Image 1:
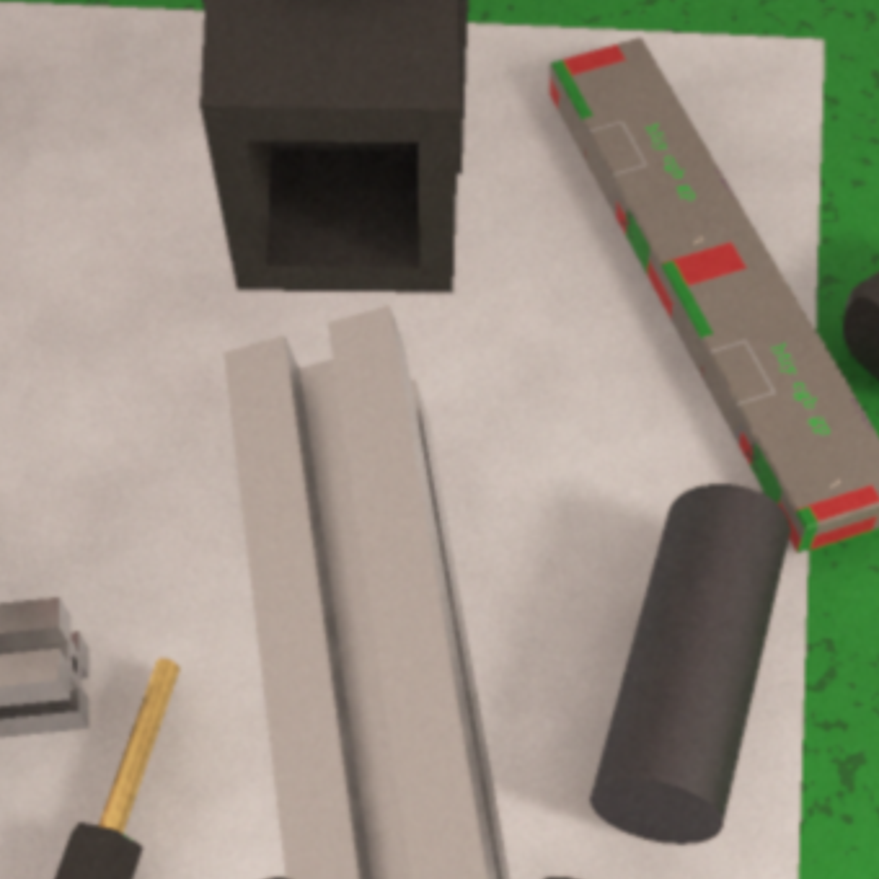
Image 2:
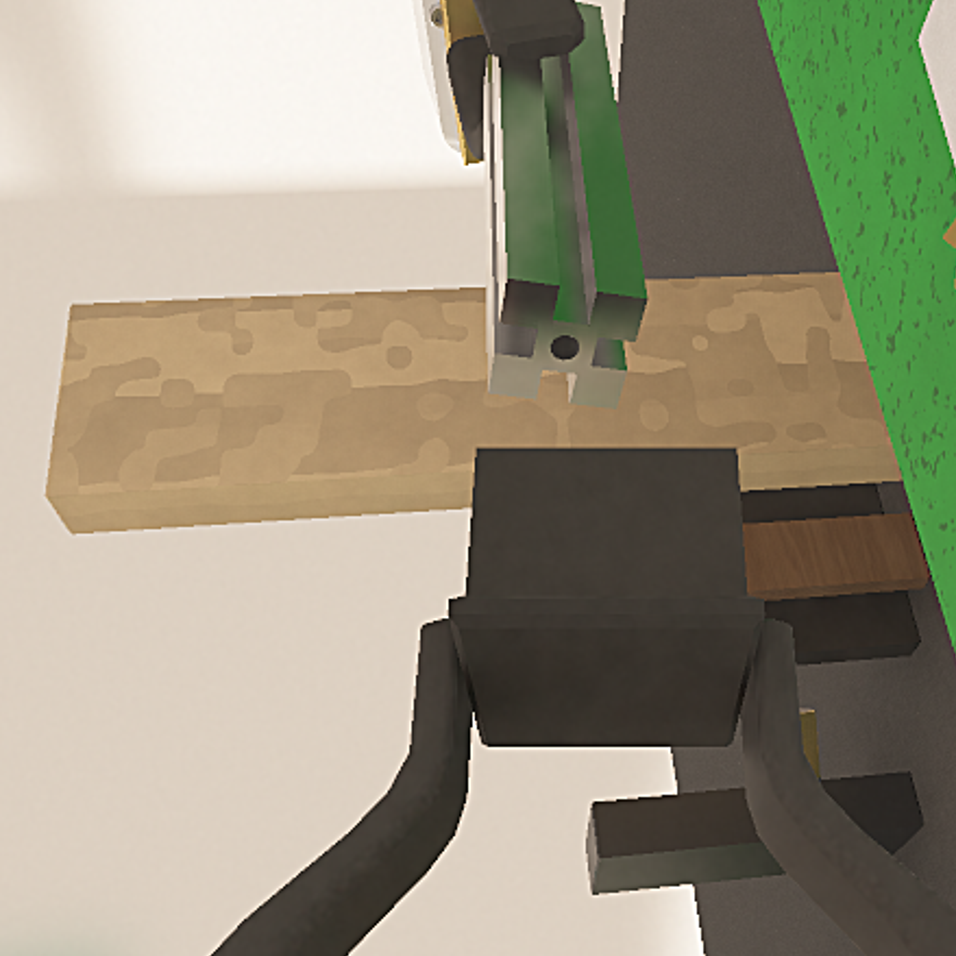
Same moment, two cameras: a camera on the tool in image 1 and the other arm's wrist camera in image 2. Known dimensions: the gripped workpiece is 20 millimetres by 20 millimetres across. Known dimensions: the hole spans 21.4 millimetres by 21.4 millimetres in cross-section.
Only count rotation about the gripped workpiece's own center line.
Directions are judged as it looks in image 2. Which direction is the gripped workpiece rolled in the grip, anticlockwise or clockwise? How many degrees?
13 deg clockwise

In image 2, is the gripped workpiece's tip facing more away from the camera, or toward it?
Toward
